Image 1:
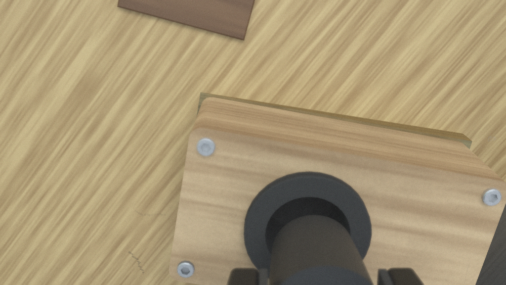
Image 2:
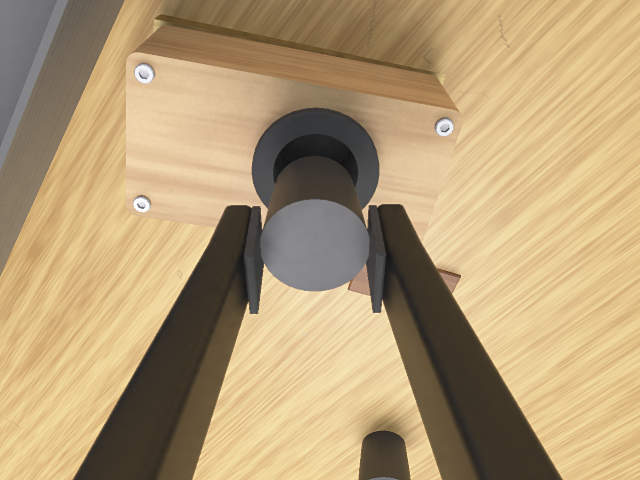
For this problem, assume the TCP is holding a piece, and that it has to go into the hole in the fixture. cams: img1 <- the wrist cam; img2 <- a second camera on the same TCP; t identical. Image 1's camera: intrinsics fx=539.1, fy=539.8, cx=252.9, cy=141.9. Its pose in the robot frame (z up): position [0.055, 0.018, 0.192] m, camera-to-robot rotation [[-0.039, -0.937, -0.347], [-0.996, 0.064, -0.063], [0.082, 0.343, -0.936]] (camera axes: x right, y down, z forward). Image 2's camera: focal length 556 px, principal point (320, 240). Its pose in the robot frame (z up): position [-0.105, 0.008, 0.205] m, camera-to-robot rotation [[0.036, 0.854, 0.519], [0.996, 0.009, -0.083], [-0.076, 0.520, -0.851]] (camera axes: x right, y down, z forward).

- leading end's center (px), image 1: (312, 251)
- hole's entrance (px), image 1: (307, 235)
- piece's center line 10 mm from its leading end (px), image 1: (316, 270)
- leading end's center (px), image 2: (314, 193)
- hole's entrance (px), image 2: (315, 174)
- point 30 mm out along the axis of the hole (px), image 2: (316, 222)
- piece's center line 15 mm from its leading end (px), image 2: (314, 218)
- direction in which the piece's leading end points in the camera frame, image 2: [-0.01, -0.54, 0.84]
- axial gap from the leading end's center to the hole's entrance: 11 mm
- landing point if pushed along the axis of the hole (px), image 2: (314, 176)
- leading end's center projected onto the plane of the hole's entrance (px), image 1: (309, 233)
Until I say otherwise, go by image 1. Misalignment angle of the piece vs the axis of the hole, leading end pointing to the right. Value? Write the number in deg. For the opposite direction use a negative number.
0
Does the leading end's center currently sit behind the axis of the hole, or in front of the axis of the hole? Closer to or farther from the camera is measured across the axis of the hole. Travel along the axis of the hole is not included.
in front
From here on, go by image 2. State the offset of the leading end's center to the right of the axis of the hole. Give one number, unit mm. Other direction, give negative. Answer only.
0
